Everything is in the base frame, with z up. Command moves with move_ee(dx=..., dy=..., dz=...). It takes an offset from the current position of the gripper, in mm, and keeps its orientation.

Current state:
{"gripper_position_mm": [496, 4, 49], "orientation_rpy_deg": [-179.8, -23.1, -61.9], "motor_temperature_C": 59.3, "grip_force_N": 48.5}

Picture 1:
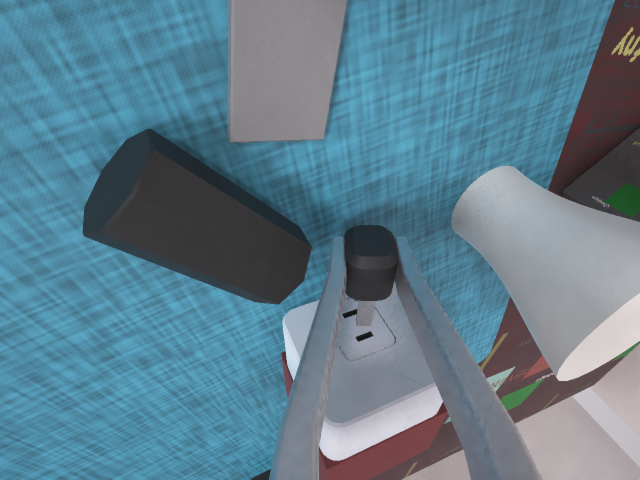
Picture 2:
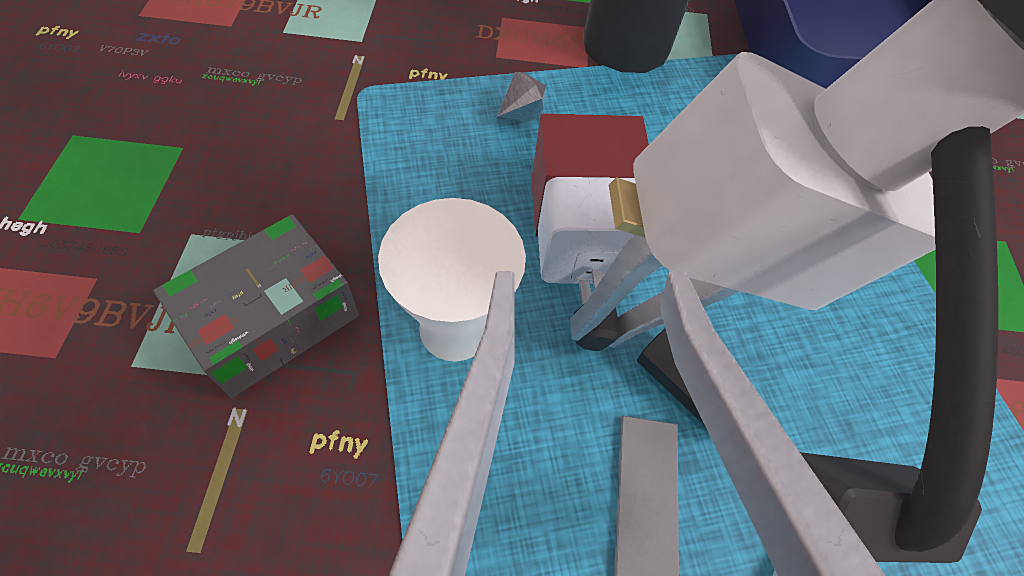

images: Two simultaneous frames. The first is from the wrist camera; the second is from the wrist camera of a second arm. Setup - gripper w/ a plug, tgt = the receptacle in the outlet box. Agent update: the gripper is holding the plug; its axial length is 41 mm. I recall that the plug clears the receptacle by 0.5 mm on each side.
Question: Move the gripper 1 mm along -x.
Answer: move_ee(dx=-1, dy=0, dz=0)
